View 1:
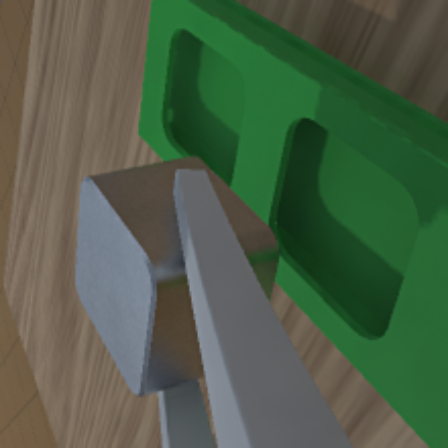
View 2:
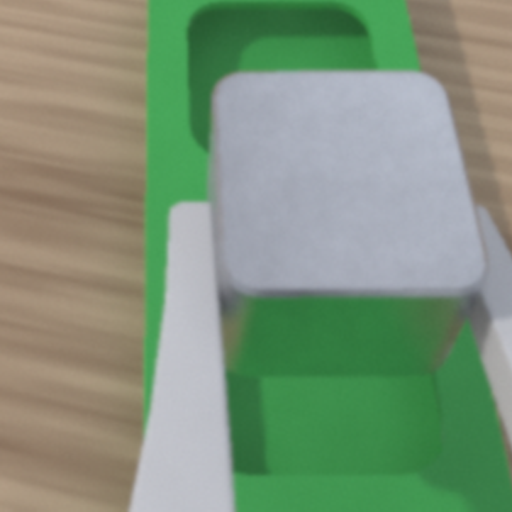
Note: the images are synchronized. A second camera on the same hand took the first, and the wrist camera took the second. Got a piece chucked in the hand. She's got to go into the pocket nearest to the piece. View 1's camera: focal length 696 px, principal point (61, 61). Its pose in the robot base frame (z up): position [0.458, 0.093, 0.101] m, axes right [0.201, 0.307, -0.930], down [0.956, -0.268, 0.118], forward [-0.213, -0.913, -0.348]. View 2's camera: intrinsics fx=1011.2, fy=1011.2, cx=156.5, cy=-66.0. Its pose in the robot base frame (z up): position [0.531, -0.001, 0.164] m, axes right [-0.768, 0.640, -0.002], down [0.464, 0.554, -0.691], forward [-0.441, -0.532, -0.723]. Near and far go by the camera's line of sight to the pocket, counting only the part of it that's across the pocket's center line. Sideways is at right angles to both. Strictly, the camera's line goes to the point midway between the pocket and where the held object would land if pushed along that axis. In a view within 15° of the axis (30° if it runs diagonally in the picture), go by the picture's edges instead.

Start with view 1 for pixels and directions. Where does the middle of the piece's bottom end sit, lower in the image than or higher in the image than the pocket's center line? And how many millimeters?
lower, 0.3 mm
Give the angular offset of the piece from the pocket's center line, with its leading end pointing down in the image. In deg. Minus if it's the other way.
-0.2
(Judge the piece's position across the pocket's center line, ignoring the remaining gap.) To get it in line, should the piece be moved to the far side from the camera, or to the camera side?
To the camera side, 2.0 mm.
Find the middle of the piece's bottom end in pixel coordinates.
(223, 253)
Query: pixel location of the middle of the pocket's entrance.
(333, 224)
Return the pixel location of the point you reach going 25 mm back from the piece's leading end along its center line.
(111, 282)
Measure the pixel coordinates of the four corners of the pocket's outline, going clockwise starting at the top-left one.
(292, 105), (428, 202), (378, 356), (264, 239)
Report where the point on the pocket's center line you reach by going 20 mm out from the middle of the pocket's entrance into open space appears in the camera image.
(255, 243)
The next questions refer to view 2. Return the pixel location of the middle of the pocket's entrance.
(312, 346)
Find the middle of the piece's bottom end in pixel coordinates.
(320, 264)
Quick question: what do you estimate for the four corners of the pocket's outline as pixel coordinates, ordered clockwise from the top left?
(192, 237), (409, 237), (453, 474), (198, 475)
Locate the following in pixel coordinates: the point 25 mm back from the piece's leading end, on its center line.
(341, 173)
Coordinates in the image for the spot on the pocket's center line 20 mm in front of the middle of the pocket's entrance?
(327, 292)
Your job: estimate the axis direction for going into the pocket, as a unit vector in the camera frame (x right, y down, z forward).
[0.00, 0.69, 0.72]
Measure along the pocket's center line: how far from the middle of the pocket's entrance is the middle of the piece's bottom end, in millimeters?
26.6 mm
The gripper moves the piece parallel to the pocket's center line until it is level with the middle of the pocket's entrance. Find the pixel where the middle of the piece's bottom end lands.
(301, 339)
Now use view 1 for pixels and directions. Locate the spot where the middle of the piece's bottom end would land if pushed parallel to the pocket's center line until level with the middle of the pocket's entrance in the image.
(327, 226)
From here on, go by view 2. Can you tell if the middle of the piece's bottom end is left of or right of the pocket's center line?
left
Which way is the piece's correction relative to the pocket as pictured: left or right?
Right
